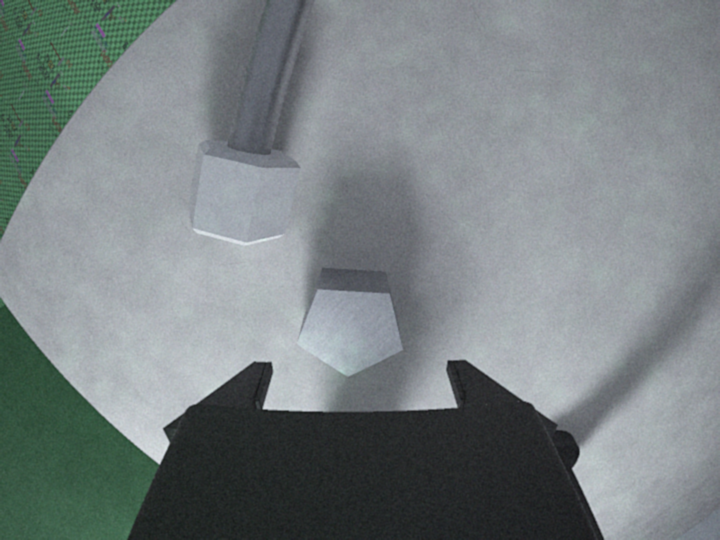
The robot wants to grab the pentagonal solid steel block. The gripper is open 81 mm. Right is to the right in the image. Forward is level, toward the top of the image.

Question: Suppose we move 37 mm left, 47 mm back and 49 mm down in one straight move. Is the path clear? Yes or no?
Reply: Yes

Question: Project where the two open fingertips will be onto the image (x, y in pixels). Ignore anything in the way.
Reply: (242, 373) and (364, 376)

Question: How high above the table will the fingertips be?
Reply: 37 mm

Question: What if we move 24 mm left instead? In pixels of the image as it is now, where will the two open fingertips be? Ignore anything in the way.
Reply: (225, 363) and (396, 366)

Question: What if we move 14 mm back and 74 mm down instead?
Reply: (297, 313) and (420, 312)
